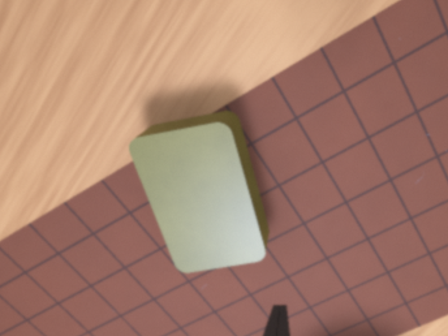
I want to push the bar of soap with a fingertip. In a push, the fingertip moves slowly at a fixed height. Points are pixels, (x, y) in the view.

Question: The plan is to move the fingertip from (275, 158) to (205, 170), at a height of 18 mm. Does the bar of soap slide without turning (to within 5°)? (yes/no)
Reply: no
